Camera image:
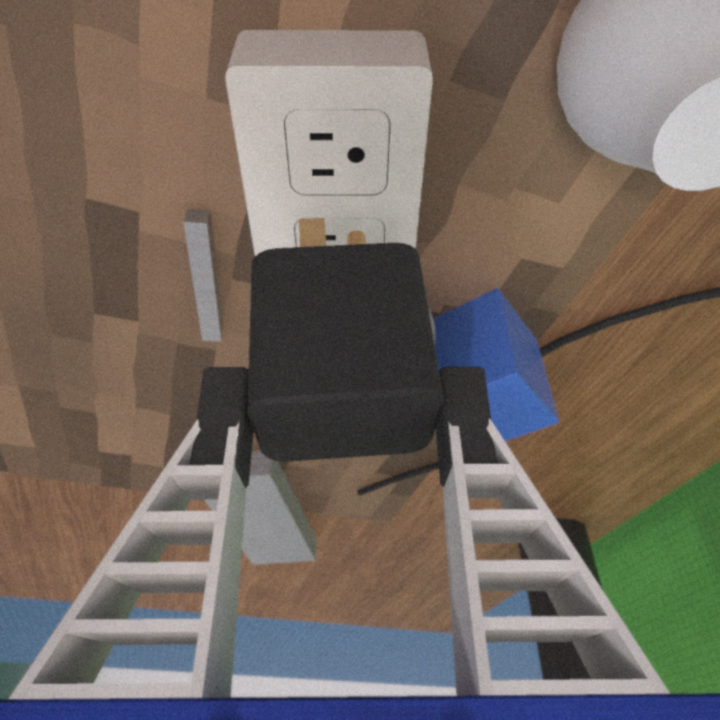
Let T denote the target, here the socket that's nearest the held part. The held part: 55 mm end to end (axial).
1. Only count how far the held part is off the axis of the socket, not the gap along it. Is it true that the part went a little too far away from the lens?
No
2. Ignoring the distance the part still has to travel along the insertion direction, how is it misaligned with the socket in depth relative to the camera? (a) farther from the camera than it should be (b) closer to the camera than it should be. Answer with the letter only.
b
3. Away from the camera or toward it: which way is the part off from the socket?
toward
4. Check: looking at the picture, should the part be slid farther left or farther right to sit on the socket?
Farther right
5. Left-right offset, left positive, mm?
0.7 mm
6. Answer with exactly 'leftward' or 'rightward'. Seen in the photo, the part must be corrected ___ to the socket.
rightward
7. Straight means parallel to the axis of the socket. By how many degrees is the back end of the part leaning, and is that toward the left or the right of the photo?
4°, toward the right.
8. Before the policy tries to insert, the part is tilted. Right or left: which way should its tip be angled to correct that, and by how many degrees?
Right, 4 degrees
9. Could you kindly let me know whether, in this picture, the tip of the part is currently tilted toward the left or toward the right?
The tip is tilted toward the left.
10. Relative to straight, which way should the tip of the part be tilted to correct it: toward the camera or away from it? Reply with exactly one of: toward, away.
away
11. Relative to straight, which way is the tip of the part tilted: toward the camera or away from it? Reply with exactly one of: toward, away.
toward
